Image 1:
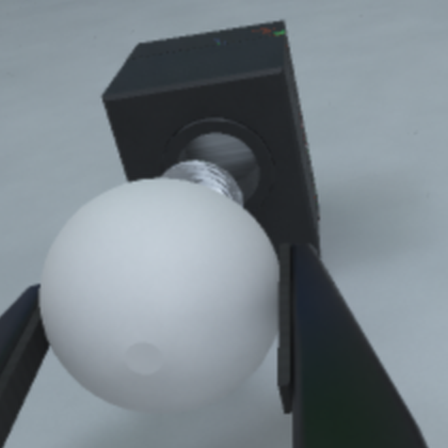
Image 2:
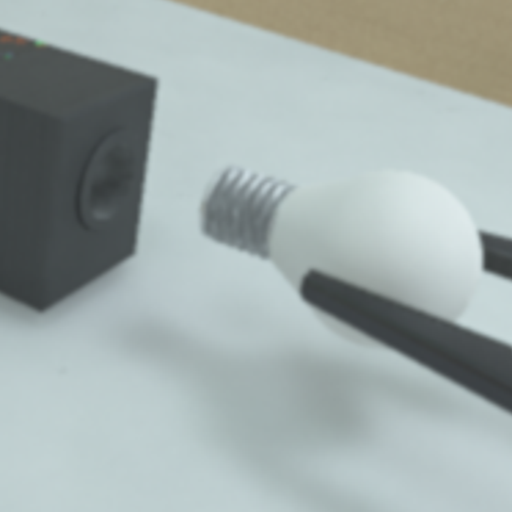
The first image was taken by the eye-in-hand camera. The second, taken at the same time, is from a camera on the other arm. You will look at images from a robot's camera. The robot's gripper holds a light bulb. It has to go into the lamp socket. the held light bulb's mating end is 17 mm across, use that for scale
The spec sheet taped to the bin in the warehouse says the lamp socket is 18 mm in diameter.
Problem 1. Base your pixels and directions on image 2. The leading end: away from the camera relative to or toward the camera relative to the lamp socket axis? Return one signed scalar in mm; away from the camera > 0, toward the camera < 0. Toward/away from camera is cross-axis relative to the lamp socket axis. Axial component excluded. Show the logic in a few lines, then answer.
Image 2: leading end at (218, 201), lamp socket at (112, 181)
Image 1: leading end at (199, 201), lamp socket at (218, 172)
Let g be the gap along the axis, d the offset away from image 2's camera, and s the offset downward in image 2
s ≈ -4.1 mm
In image 2 it looks 22.5 mm out along the axis: 0.88 g + 0.48 d = 22.5
In image 1 it looks -2.4 mm across the axis (right is positive): 1.0 d - 0.06 s = -2.4
Solving: g = 27.0 mm, d = -2.6 mm
Answer: -2.6

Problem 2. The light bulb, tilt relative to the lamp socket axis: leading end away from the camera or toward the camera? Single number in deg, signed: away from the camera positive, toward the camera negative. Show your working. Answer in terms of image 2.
If it were straight, the light bulb would be seen about 67° from end-on
It's seen about 65° from end-on
Its back end leans 67 - 65 = 2° toward the camera, so its leading end points away from the camera
Answer: 2

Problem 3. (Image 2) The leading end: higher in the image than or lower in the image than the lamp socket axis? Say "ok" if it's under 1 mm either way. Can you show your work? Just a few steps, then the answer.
Leading end at (218, 201), lamp socket at (112, 181)
Gap along the axis ≈ 27.0 mm
Pushed straight in, it lands at (113, 162)
Its miss has a component of 18.3 px up in the image
Scale that way ≈ 4.43 px/mm
Offset = 18.3 / 4.43 = 4.1 mm
Answer: higher
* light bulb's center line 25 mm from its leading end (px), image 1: (179, 258)
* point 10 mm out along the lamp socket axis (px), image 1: (214, 190)
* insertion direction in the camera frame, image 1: [-0.10, -0.47, 0.87]
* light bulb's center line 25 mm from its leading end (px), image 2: (325, 239)
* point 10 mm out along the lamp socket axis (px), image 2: (149, 195)
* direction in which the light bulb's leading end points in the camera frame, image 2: [-0.79, -0.33, 0.52]
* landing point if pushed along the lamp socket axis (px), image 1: (210, 152)
